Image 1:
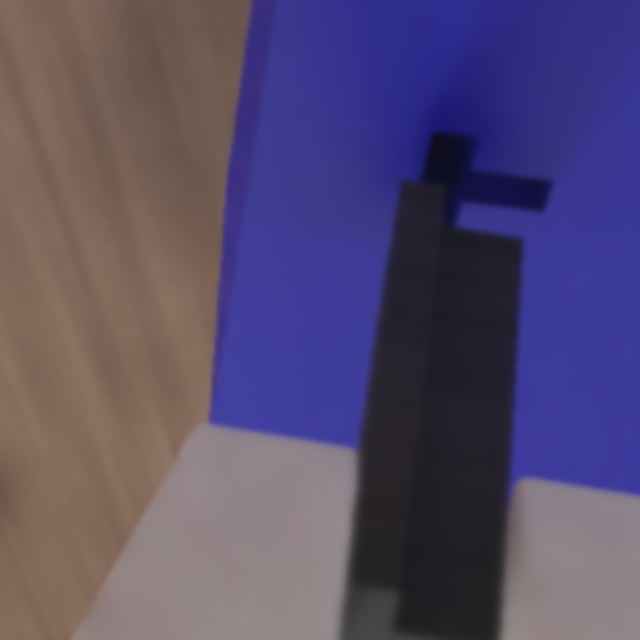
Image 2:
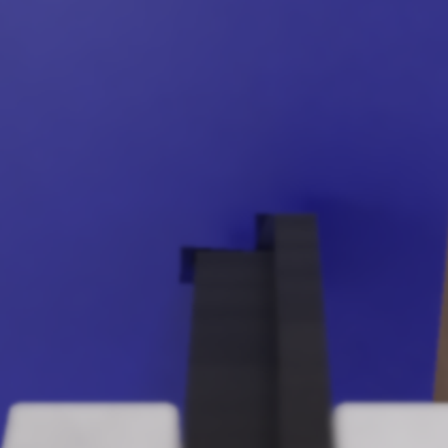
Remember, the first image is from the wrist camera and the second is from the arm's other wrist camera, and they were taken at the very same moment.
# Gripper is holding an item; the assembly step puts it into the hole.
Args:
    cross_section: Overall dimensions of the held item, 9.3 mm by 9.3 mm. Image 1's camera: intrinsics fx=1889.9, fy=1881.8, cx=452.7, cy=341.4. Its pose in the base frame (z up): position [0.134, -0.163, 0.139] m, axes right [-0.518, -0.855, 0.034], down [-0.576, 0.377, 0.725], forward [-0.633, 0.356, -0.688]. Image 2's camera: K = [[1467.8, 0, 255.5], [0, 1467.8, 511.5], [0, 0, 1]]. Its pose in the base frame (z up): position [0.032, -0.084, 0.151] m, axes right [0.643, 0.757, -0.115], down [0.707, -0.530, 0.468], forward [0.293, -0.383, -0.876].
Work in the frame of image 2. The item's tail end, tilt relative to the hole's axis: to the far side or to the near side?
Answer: Far side

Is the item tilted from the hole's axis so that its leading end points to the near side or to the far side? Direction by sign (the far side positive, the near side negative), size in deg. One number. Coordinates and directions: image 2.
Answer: -4

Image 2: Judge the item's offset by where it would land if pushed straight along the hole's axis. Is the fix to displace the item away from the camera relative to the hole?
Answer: Yes

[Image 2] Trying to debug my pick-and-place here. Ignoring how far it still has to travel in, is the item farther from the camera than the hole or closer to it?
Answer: Closer

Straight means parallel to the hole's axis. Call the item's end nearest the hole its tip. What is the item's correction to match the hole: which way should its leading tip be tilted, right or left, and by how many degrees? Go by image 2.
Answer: Right, 8 degrees
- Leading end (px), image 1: (455, 243)
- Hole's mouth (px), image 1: (485, 188)
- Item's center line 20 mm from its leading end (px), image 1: (436, 427)
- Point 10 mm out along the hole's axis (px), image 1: (491, 285)
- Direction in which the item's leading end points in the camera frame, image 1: [0.06, -0.63, 0.78]
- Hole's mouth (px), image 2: (237, 268)
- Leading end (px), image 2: (255, 268)
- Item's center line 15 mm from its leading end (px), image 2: (255, 360)
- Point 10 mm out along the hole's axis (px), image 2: (220, 310)
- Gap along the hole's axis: 4.4 mm
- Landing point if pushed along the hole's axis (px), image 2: (262, 251)
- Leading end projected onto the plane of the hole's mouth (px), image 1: (453, 201)

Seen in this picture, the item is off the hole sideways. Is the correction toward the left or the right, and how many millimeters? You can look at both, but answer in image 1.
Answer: Toward the right, 2.3 mm

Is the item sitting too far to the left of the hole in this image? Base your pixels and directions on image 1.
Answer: Yes
